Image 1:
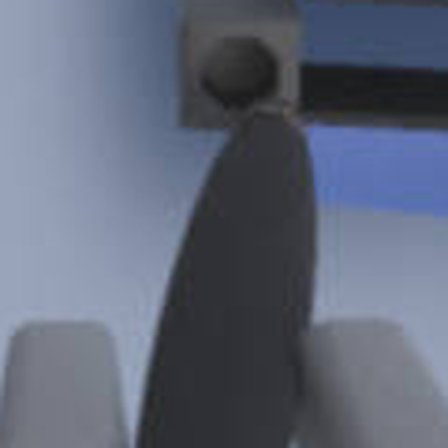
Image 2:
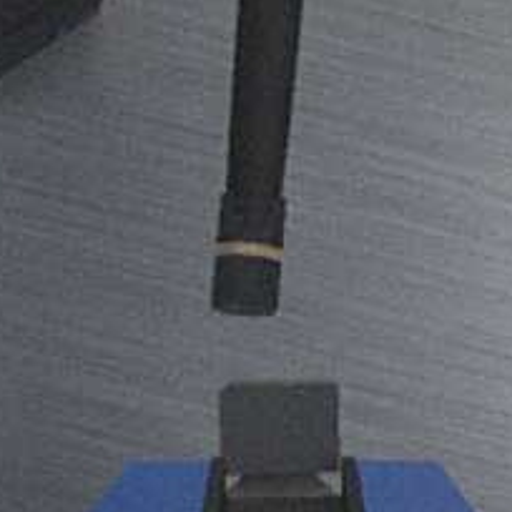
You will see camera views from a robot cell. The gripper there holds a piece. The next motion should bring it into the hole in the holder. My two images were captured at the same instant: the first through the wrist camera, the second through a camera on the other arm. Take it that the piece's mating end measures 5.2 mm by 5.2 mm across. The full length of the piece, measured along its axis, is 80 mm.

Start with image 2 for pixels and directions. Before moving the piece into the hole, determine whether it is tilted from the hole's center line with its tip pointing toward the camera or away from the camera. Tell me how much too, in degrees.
Toward, 6 degrees

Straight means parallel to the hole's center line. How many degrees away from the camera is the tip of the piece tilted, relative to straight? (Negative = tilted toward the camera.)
-6°

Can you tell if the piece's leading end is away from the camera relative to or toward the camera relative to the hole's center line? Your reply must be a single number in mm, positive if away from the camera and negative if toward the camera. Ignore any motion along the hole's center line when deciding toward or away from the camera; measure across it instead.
-2.2

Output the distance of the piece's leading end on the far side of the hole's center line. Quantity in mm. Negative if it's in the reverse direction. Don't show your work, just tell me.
-2.2

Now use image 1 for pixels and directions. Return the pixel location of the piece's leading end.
x=269, y=133

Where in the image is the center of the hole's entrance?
x=240, y=75

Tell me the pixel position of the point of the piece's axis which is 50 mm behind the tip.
x=236, y=312

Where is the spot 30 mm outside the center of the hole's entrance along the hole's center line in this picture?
x=258, y=208

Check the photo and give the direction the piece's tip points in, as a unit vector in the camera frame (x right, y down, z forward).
[0.17, -0.27, 0.95]

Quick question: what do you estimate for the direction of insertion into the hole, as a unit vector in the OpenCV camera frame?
[0.08, -0.38, 0.92]

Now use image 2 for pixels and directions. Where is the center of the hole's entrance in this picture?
x=276, y=382

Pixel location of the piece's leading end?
x=243, y=310

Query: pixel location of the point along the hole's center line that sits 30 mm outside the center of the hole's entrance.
x=269, y=10

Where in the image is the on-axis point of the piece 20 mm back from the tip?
x=264, y=66

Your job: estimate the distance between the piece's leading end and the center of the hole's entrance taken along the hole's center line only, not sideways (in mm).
5.5 mm

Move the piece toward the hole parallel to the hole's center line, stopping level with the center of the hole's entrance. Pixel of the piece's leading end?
x=244, y=381

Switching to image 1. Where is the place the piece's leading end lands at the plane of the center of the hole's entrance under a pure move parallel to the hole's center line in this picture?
x=266, y=111

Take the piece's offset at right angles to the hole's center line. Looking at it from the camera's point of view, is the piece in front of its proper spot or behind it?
behind
